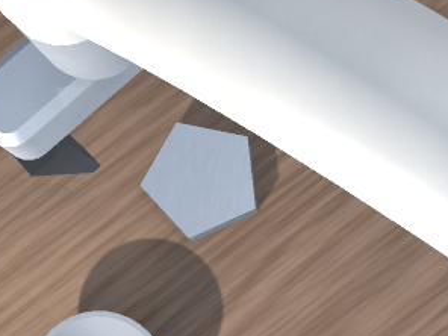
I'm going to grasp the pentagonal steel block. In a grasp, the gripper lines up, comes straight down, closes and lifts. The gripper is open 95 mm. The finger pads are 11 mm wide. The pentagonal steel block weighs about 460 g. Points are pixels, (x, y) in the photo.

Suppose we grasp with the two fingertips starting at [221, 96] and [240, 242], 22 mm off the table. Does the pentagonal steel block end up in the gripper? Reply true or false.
false
